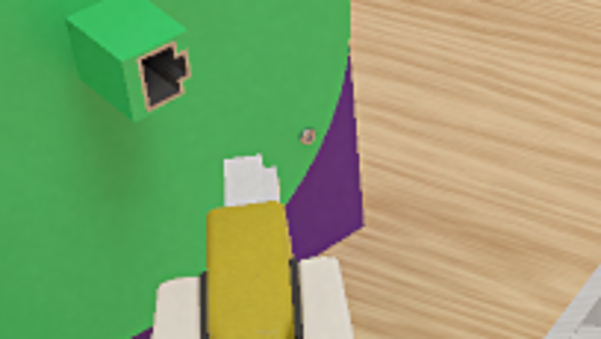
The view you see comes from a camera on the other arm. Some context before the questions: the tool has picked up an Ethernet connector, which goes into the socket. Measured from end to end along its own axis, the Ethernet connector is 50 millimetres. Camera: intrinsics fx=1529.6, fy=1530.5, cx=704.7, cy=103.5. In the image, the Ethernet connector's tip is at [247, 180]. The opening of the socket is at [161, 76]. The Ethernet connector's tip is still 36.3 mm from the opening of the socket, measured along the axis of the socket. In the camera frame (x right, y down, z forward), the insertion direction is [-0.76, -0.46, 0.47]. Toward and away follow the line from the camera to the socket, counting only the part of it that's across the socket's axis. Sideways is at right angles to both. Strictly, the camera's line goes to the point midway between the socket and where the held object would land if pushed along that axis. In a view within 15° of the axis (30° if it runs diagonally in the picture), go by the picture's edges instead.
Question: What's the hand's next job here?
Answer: Tilt the Ethernet connector's rear end 28° toward the top of the picture and 22° further from the camera, pivoting on its leading end. Shift the Ethernet connector 5.5 mm toward the top of the picture and 2.7 mm further from the camera. Then push it straight in.
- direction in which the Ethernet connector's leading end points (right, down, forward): [-0.26, -0.59, 0.76]
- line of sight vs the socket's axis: 46°
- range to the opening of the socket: 32.6 cm
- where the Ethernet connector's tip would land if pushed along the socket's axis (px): [134, 91]
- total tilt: 34°
